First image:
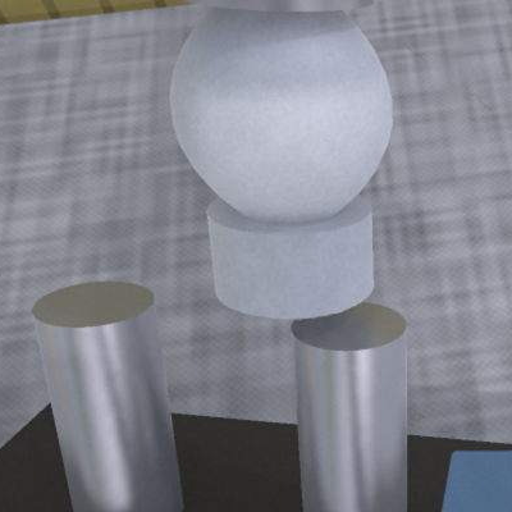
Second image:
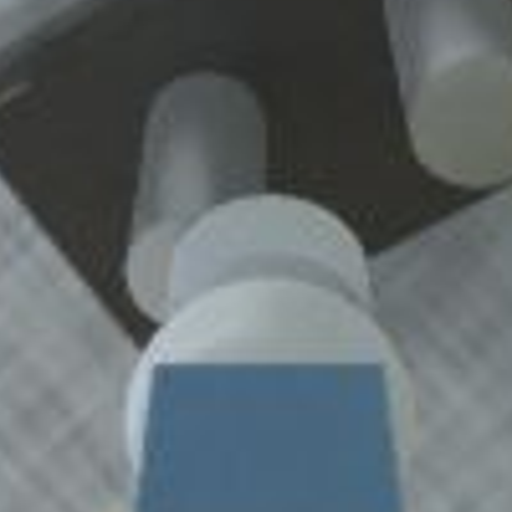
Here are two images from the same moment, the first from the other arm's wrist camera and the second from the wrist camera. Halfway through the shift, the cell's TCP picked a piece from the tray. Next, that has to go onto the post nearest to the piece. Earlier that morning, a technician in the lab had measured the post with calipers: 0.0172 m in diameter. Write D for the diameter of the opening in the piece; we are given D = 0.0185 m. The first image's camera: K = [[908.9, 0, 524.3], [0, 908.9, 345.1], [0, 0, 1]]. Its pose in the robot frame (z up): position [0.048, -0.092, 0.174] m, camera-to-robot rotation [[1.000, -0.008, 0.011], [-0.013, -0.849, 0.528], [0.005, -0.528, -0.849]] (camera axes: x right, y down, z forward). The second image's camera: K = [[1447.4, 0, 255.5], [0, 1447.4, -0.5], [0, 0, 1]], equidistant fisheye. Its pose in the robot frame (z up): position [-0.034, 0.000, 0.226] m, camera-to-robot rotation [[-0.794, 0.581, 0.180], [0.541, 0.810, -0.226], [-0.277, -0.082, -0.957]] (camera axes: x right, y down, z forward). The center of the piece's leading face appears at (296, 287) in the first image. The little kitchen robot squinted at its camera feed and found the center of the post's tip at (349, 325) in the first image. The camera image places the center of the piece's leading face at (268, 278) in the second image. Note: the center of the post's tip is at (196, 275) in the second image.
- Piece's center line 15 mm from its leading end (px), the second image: (269, 353)
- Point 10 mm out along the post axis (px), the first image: (347, 263)
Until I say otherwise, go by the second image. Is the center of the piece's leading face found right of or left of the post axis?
Right
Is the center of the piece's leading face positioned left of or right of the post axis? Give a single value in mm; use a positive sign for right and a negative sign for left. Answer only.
9
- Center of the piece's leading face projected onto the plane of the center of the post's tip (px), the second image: (268, 259)
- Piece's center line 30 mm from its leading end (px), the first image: (283, 86)
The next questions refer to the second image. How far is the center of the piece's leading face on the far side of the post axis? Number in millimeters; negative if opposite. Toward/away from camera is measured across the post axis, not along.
-3
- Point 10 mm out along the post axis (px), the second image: (192, 322)
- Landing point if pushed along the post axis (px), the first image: (297, 312)
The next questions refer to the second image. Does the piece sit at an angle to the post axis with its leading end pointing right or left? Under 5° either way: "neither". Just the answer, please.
neither
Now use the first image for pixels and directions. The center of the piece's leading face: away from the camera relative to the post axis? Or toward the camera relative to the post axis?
Away
